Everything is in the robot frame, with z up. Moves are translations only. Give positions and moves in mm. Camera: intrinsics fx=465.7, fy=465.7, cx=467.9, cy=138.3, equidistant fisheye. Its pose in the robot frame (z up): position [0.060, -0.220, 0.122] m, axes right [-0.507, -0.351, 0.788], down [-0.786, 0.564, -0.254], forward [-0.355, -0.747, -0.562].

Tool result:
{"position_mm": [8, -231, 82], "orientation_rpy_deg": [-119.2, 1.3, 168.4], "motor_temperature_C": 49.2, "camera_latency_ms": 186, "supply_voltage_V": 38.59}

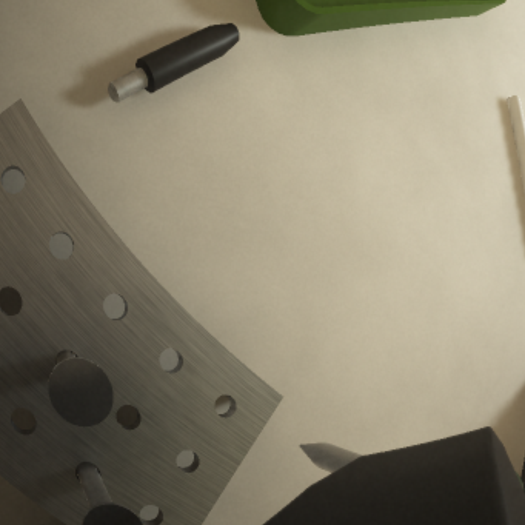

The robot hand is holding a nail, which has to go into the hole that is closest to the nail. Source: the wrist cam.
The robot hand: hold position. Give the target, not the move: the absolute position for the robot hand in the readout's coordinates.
[8, -231, 82]

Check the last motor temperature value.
49.2 C

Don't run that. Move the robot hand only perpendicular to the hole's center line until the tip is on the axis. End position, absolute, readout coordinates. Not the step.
[10, -231, 82]
